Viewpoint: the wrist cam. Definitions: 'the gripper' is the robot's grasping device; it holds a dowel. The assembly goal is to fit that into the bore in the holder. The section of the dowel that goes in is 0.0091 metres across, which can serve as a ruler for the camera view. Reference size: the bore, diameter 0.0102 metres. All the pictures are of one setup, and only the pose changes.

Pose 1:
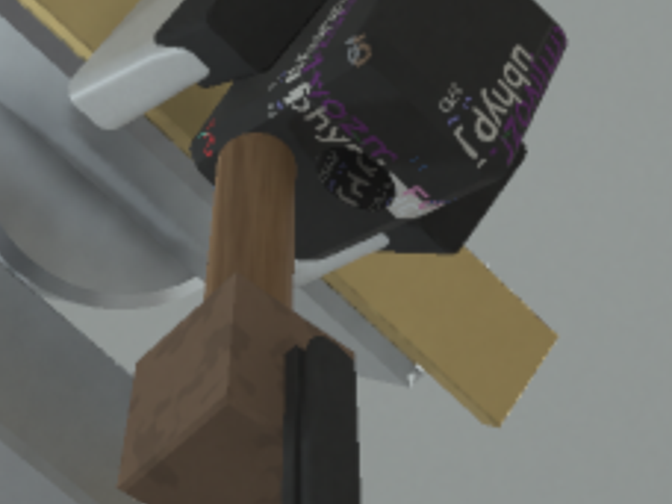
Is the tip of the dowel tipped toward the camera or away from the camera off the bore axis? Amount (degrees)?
away, 23°
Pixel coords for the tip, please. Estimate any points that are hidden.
(256, 159)
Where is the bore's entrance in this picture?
(355, 179)

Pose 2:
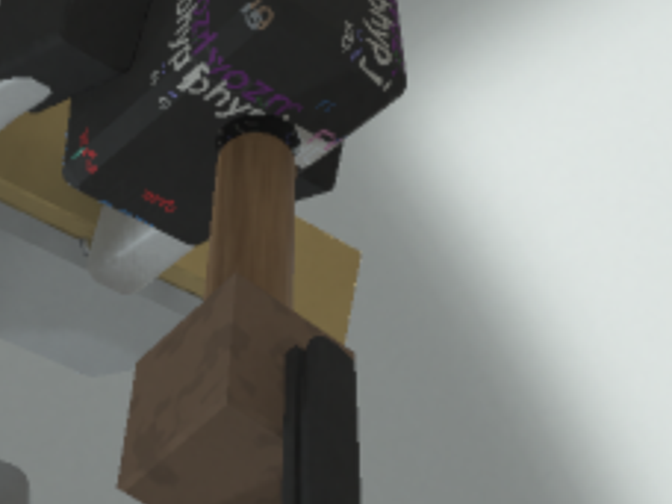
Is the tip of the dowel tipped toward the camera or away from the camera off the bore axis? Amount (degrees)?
away, 14°
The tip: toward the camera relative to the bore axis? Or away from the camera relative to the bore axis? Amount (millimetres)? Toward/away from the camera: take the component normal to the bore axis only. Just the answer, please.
0 mm
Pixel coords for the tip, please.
(256, 159)
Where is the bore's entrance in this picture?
(258, 143)

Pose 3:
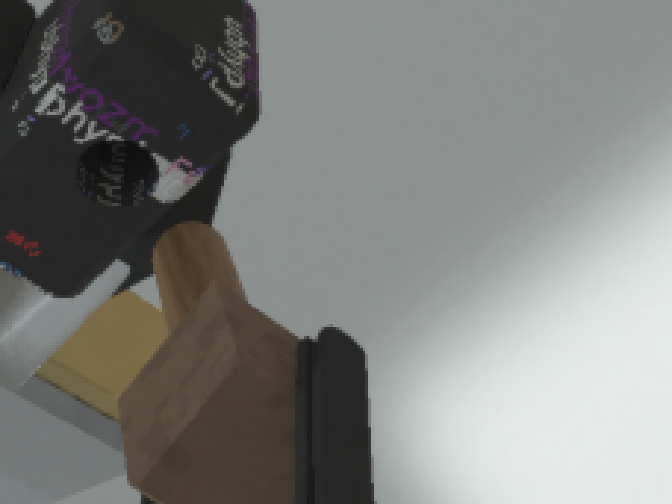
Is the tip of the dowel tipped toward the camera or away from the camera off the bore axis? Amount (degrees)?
away, 20°
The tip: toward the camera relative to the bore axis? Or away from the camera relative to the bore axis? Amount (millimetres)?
away, 7 mm
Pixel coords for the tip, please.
(189, 253)
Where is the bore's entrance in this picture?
(117, 173)

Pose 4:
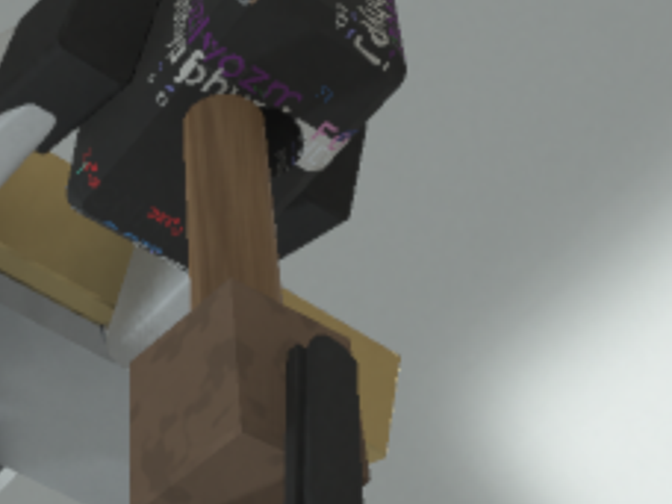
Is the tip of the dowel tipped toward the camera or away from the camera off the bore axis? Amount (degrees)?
toward, 8°
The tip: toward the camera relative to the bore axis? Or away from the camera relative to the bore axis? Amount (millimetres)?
toward, 4 mm
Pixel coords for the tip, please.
(223, 117)
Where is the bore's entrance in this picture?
(260, 142)

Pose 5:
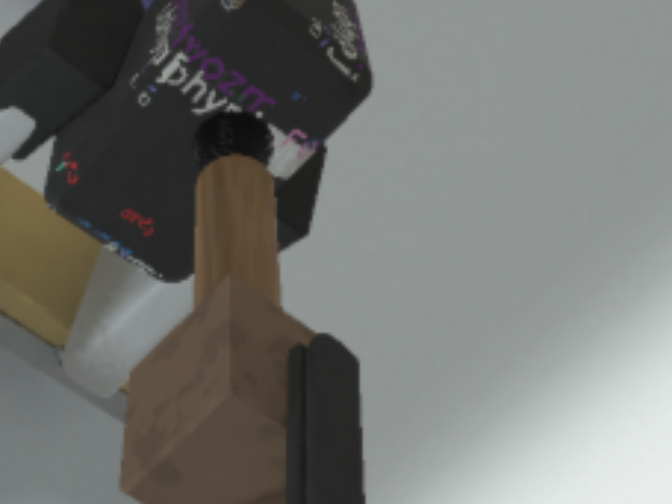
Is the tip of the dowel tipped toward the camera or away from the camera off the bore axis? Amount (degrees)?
0°
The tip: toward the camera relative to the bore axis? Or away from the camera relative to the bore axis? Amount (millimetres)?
0 mm
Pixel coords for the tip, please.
(235, 183)
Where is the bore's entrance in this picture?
(233, 146)

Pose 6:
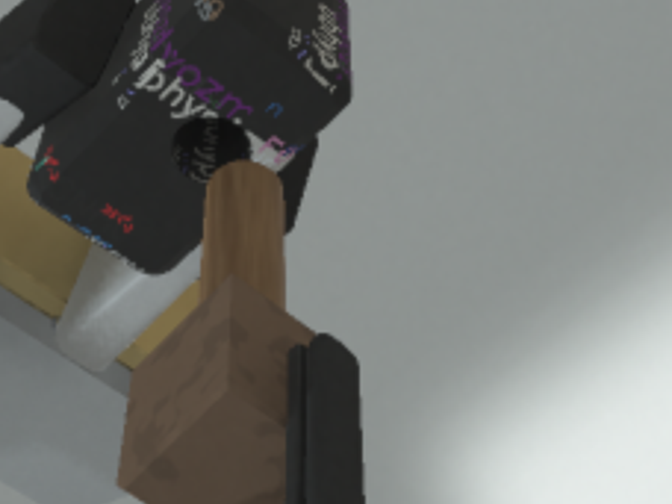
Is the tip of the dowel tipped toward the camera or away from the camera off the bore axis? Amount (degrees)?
away, 6°
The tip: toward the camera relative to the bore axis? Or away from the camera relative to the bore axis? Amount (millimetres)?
toward, 1 mm
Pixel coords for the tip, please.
(244, 188)
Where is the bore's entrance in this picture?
(211, 150)

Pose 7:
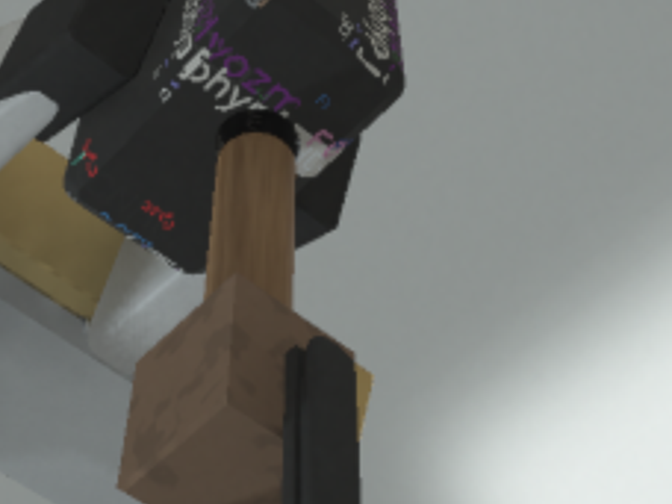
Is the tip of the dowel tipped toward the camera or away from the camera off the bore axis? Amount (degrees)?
0°
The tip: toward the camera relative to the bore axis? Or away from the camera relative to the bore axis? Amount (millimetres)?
0 mm
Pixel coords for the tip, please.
(256, 159)
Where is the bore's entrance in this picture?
(257, 144)

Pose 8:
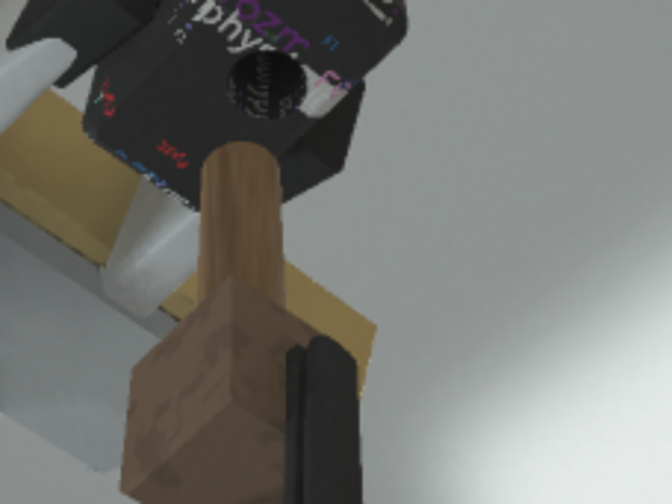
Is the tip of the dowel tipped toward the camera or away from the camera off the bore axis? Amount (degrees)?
away, 2°
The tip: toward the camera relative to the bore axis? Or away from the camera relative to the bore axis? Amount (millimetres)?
away, 3 mm
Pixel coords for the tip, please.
(241, 168)
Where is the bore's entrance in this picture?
(267, 85)
